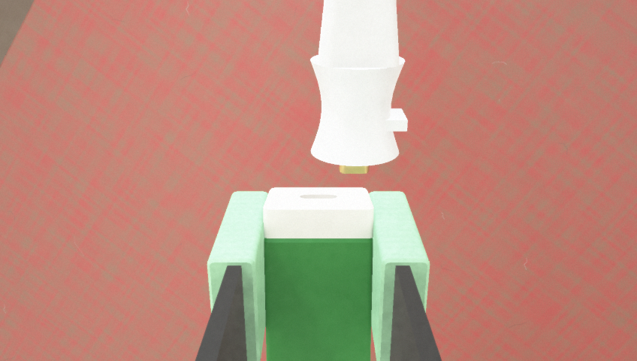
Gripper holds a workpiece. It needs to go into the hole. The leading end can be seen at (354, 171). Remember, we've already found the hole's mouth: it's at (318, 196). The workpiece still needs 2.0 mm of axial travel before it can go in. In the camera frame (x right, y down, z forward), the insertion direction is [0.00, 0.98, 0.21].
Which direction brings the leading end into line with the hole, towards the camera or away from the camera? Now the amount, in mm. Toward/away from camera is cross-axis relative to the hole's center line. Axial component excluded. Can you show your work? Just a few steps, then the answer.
Leading end at (354, 171), hole at (318, 196)
Gap along the axis ≈ 2.0 mm
Pushed straight in, it lands at (354, 180)
Its miss has a component of 16.6 px away from the camera
Scale that way ≈ 1.06 px/mm
Offset = 16.6 / 1.06 = 15.7 mm
Final answer: 15.7 mm towards
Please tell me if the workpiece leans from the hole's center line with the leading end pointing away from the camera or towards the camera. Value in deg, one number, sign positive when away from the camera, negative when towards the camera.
12
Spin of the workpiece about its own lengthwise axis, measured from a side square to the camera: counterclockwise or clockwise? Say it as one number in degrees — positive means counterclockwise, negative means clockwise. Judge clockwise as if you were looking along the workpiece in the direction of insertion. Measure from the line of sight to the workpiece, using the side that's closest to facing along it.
5
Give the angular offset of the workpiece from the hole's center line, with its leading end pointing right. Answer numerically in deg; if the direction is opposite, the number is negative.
0
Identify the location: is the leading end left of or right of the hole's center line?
Right
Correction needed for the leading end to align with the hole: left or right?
Left
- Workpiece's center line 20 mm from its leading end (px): (356, 82)
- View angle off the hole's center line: 76 deg
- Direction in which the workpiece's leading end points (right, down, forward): [0.00, 0.91, 0.41]
